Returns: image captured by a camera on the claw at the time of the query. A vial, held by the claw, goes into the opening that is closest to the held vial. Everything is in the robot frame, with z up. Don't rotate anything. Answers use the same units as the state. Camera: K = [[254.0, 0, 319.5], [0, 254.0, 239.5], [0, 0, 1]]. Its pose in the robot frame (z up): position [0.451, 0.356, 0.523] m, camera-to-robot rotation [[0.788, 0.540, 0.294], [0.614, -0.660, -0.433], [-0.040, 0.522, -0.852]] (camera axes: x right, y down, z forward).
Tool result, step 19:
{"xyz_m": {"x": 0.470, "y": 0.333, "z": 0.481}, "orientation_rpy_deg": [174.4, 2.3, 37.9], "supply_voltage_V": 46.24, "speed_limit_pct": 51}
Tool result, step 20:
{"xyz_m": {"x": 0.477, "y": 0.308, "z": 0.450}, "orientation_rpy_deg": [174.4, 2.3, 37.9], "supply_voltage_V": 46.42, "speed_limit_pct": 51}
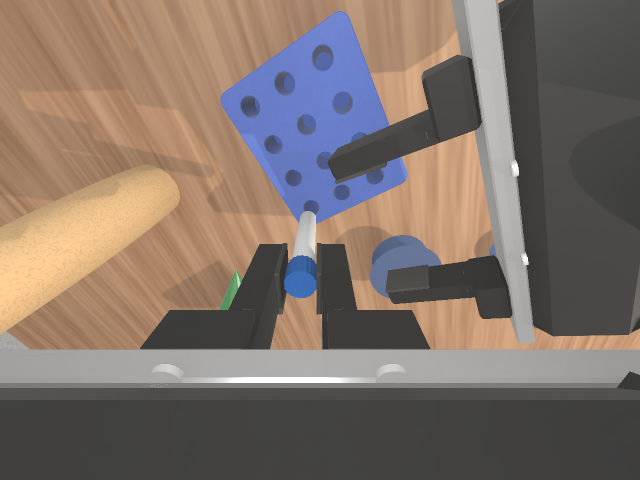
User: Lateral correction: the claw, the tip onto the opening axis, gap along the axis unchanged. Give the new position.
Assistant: {"x": 0.478, "y": 0.307, "z": 0.450}

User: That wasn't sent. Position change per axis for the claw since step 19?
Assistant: {"x": 0.007, "y": -0.025, "z": -0.031}

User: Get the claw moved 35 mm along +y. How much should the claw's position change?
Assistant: {"x": 0.000, "y": 0.035, "z": 0.000}
